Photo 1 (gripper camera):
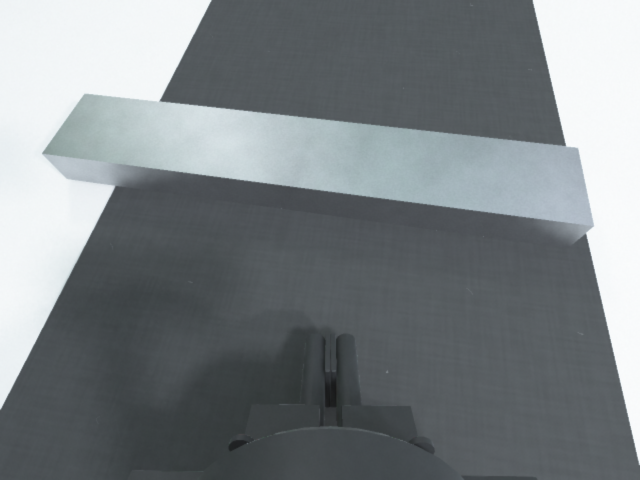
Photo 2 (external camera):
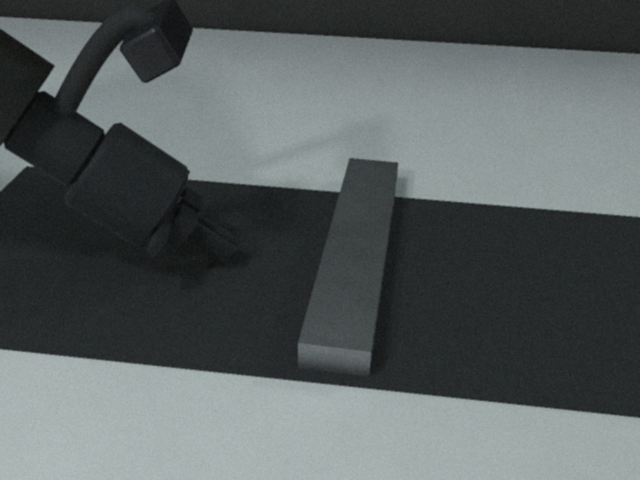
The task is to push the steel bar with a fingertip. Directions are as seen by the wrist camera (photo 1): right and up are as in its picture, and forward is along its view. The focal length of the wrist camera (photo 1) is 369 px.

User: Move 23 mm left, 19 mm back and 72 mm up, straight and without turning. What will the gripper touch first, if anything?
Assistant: Nothing
